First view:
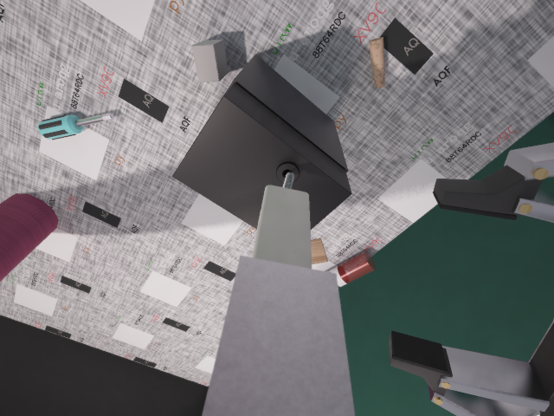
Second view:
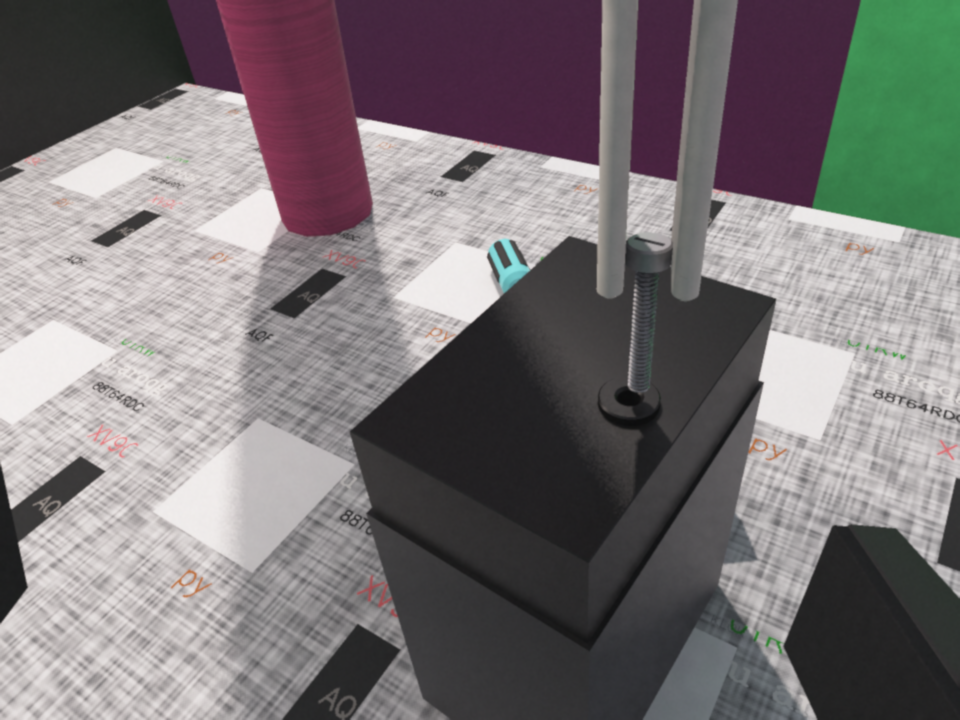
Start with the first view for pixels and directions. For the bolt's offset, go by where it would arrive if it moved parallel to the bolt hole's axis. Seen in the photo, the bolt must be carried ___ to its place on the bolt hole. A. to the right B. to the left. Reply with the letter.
B
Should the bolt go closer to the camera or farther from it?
Farther
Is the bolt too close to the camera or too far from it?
Too close
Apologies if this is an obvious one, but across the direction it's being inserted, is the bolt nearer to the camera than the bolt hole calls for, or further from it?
nearer
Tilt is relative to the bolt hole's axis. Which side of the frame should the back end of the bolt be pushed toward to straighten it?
Right
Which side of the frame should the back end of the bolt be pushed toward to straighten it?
Right
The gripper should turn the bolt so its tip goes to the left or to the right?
So the tip goes to the left.
